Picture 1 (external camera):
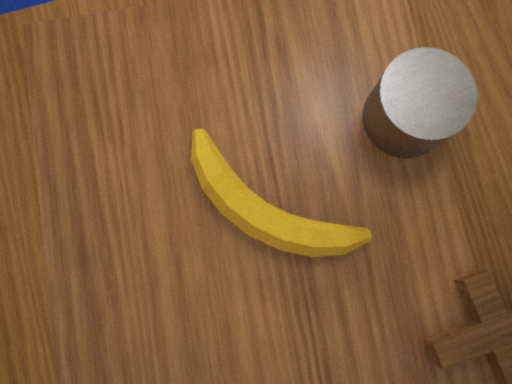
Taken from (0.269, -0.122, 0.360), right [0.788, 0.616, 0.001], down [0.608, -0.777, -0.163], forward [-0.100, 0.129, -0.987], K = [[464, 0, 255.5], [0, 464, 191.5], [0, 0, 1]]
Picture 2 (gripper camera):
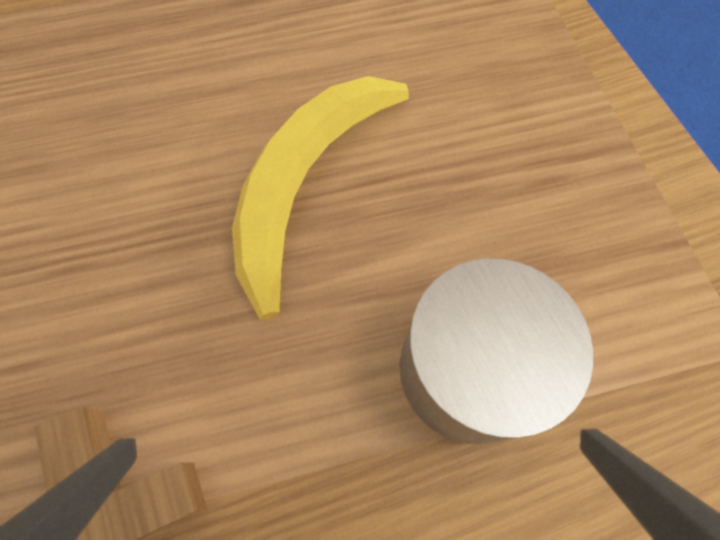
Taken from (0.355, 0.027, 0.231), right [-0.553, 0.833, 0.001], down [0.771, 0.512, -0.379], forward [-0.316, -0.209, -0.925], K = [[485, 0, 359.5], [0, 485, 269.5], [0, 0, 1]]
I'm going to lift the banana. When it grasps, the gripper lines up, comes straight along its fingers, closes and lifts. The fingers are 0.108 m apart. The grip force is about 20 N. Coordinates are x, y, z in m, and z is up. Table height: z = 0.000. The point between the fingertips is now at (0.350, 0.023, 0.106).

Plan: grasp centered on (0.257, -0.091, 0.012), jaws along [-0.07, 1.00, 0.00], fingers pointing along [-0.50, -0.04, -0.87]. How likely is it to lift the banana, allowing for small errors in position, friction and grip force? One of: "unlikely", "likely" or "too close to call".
likely
